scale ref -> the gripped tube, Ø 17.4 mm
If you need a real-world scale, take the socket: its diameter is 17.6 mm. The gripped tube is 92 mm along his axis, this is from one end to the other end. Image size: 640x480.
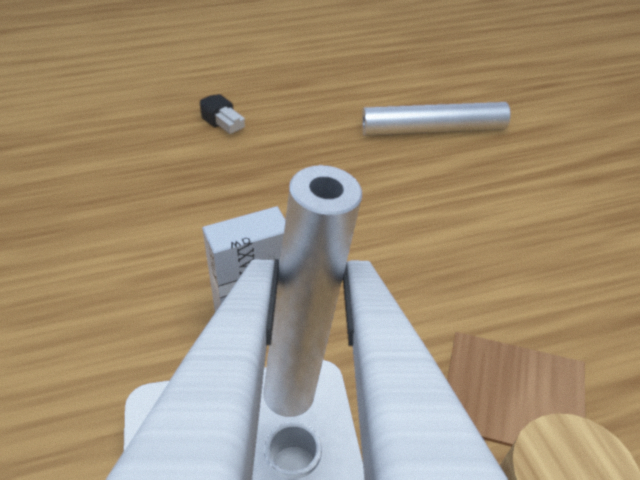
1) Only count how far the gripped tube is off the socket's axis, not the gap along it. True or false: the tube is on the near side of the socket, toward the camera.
False
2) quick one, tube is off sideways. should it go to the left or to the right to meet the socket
to the right
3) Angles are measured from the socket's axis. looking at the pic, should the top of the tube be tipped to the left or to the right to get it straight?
left
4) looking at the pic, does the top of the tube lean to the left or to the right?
right
